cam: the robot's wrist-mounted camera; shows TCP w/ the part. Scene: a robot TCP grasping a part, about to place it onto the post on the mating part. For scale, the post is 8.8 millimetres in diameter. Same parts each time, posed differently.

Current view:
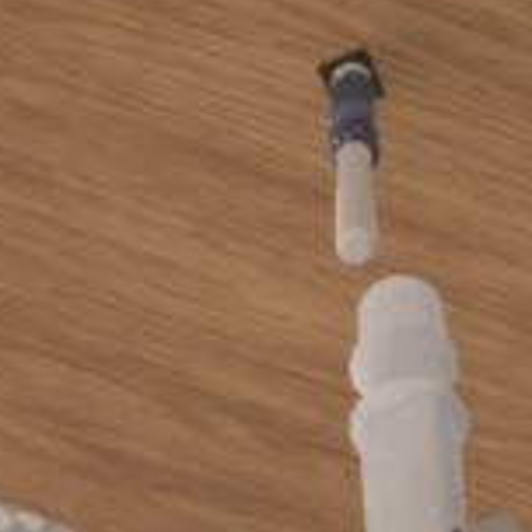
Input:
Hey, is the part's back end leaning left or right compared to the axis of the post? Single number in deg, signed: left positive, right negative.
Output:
+1.2
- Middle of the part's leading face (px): (400, 312)
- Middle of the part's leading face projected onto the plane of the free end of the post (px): (396, 279)

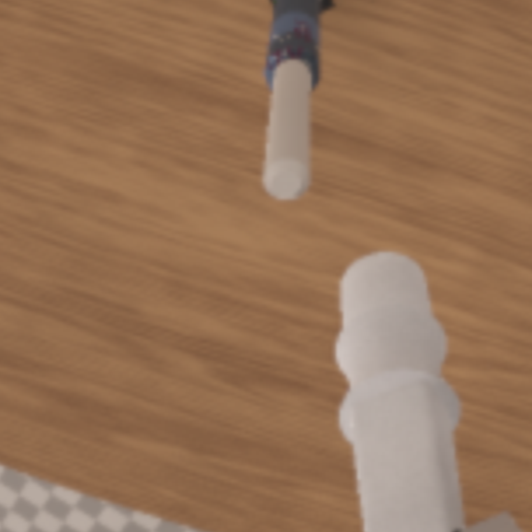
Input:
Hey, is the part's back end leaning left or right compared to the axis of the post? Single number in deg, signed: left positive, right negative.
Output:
0.0
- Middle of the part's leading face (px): (383, 287)
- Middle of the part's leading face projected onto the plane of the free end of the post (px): (381, 274)

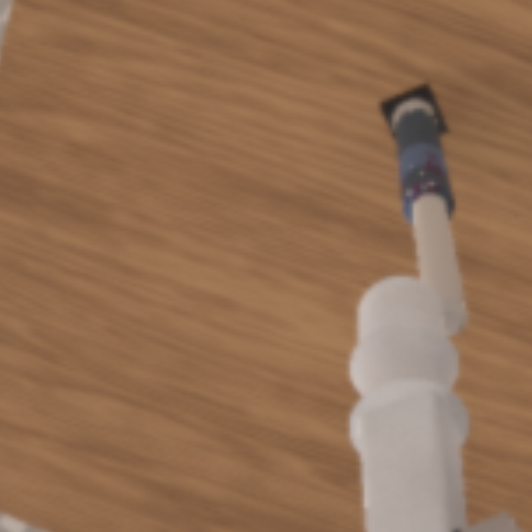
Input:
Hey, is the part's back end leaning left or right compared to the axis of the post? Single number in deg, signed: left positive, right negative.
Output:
0.0
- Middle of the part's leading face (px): (400, 312)
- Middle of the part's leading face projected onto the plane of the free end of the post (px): (400, 306)
